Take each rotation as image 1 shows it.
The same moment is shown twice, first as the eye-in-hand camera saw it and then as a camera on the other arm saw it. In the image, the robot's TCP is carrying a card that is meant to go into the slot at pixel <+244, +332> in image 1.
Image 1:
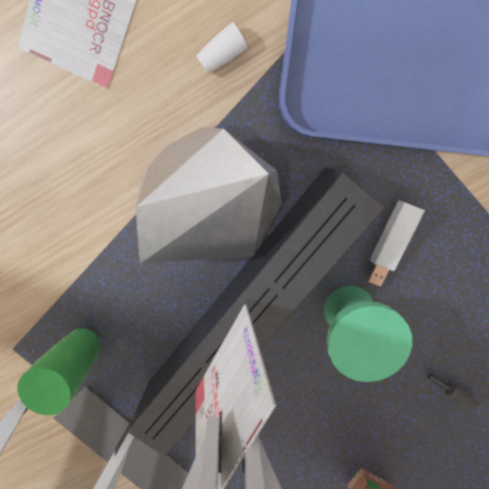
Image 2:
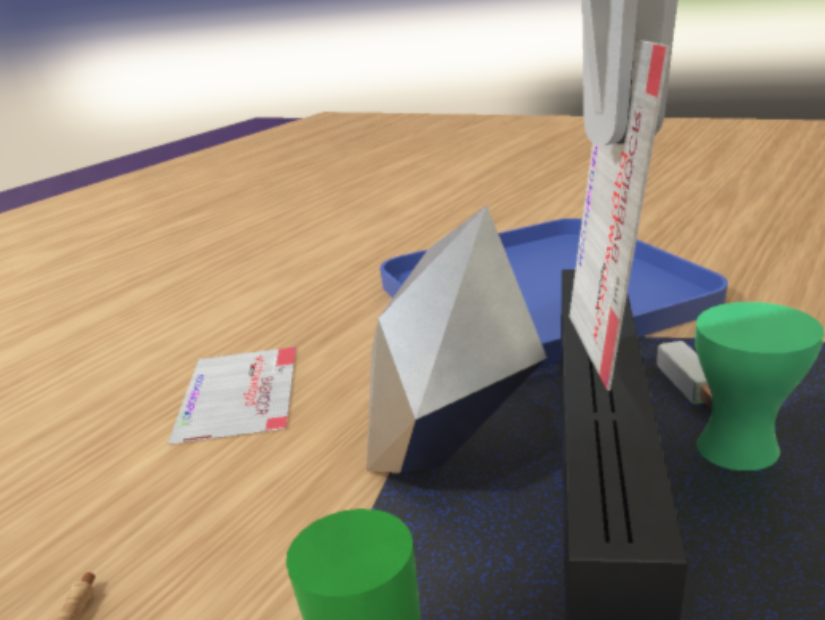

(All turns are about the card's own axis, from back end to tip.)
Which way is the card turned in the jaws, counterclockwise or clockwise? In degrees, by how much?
28° clockwise
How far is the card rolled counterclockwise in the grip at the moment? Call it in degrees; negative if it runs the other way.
-28
